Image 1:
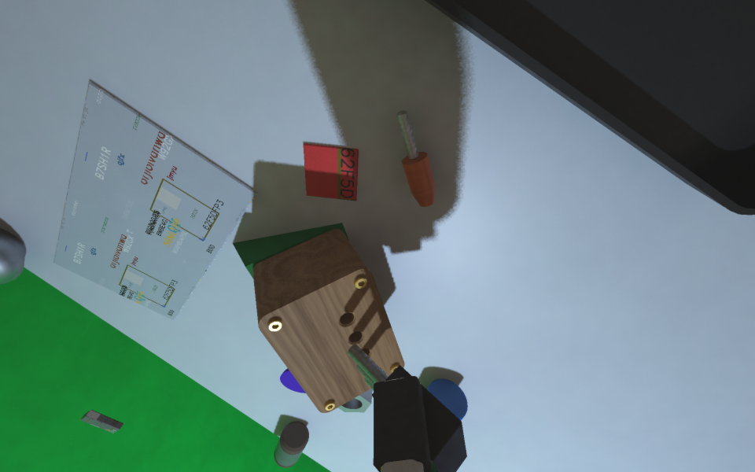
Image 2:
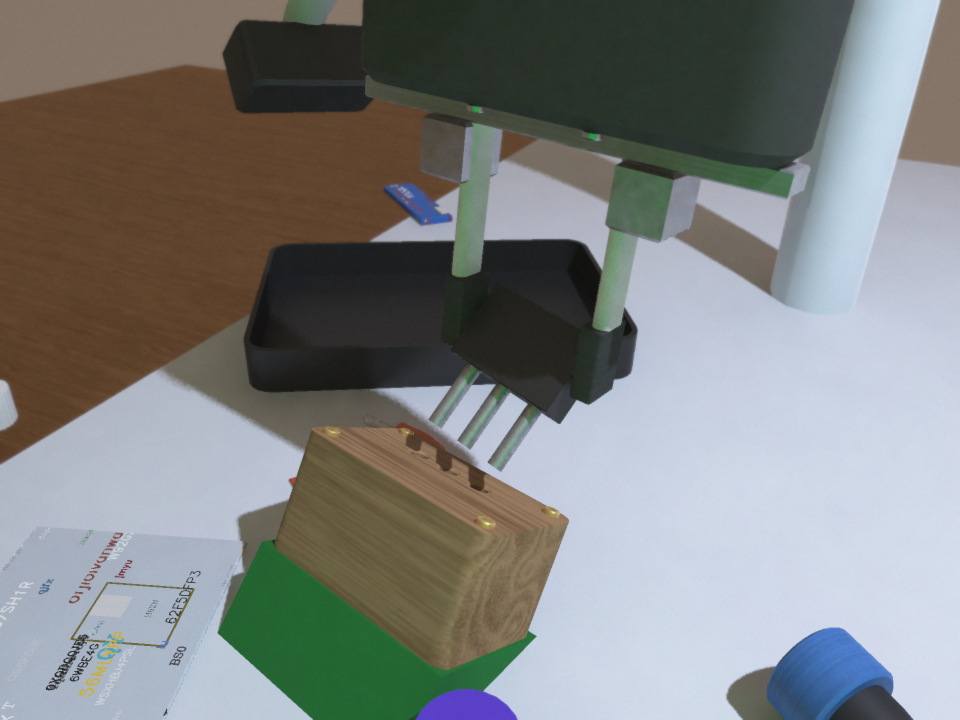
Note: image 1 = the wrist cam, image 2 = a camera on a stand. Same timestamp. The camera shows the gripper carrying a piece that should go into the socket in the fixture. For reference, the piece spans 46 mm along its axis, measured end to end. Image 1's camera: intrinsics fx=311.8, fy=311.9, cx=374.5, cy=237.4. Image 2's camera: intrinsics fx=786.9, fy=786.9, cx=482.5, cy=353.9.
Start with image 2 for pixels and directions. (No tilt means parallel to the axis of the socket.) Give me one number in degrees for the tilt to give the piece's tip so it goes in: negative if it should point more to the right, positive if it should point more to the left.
-15°
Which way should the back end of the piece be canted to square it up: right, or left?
It should be canted left.
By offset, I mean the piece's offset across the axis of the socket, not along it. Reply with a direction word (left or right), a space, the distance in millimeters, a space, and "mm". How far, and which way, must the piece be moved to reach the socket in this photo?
left 1.8 mm
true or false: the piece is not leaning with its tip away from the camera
true
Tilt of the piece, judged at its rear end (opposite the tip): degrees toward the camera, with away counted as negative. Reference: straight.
-11°
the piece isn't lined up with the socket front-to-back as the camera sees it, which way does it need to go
back, away from the camera
